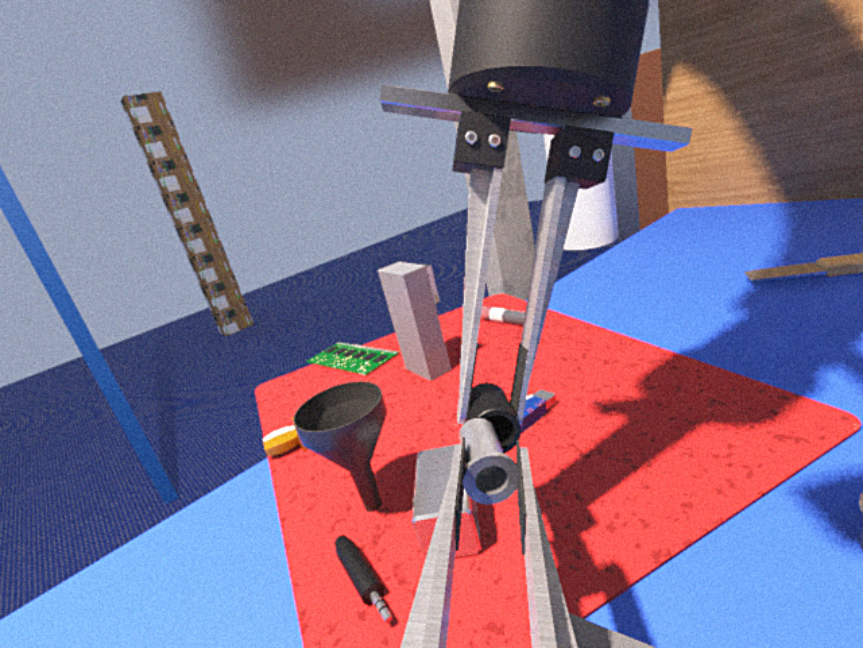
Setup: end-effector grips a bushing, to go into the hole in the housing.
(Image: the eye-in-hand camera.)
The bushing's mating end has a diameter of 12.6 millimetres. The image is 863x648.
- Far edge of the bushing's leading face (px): (481, 449)
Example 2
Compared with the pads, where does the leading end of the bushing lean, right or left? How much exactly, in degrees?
Left, 12°
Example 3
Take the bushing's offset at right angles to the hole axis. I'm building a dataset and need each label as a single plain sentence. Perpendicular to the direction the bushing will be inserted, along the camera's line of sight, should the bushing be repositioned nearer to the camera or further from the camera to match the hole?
It should be repositioned further from the camera.
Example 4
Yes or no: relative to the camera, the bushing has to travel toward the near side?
No
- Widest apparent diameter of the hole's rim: 38 px
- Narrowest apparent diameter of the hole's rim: 35 px
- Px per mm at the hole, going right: 2.8
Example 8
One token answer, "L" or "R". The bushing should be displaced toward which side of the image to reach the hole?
R
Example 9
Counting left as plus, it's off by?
6.6 mm
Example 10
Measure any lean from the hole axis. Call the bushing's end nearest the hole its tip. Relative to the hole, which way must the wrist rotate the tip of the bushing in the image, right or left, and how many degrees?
Right, 2 degrees
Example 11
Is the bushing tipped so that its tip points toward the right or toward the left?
Its tip points toward the left.
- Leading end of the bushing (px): (476, 434)
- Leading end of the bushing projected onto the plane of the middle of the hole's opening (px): (476, 430)
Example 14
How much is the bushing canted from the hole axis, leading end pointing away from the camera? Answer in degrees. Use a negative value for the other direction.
-7
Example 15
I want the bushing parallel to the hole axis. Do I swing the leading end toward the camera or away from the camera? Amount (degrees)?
Away, 7°
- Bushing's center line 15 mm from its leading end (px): (485, 459)
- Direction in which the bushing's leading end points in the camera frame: [-0.08, -0.31, 0.95]
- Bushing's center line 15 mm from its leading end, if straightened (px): (482, 455)
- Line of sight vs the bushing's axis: 33°
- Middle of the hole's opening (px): (496, 432)
